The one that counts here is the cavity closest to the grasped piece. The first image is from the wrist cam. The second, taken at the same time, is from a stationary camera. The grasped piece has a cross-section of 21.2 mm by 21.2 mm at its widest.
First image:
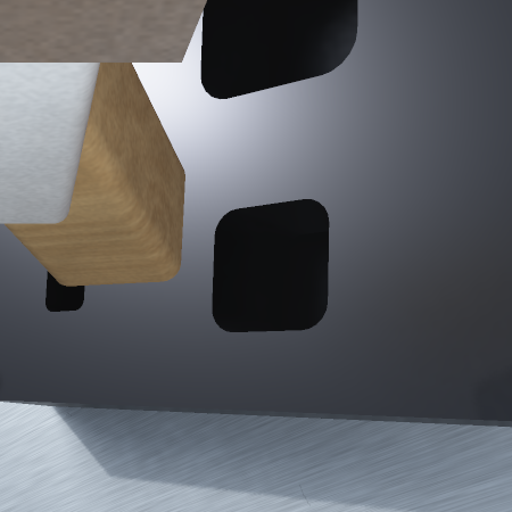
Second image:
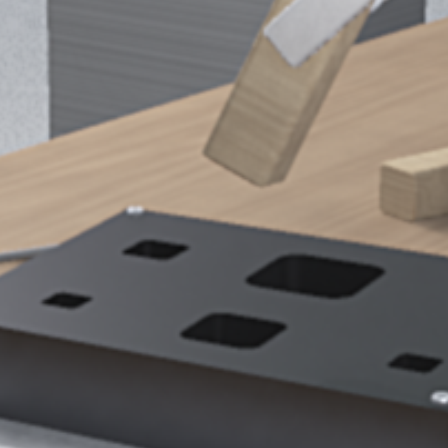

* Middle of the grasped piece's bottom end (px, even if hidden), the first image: (120, 225)
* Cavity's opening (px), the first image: (267, 267)
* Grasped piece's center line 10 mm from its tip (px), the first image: (101, 198)
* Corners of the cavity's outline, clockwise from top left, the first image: (215, 211), (329, 195), (327, 329), (211, 333)
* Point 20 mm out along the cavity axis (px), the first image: (210, 249)
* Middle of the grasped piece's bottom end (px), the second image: (242, 168)
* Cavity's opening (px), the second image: (233, 330)
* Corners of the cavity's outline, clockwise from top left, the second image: (172, 336), (213, 310), (293, 324), (254, 351)
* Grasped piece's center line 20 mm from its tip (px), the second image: (273, 105)
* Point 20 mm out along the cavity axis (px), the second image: (234, 265)
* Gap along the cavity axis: 49.7 mm
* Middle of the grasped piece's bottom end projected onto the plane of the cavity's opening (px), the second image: (239, 333)
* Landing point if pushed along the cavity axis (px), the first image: (280, 274)
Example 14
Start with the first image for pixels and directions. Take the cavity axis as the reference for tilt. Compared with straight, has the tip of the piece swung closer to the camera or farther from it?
farther
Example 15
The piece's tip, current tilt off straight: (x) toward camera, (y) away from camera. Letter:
y
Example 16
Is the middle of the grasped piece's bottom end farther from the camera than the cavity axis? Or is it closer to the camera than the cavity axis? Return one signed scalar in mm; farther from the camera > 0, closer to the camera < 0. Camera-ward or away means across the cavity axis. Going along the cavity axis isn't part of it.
-3.3
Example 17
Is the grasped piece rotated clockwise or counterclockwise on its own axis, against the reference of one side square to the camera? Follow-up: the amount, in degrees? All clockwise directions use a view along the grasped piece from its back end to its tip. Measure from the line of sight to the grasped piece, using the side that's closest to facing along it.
34° clockwise
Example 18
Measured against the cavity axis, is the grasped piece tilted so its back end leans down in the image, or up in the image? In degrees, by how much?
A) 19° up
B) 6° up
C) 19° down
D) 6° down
A
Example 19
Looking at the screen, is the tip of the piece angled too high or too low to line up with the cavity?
Too low
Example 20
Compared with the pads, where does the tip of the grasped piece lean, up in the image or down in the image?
Down
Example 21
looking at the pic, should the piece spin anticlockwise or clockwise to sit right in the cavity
clockwise
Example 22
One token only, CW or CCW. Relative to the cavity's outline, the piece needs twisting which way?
CW
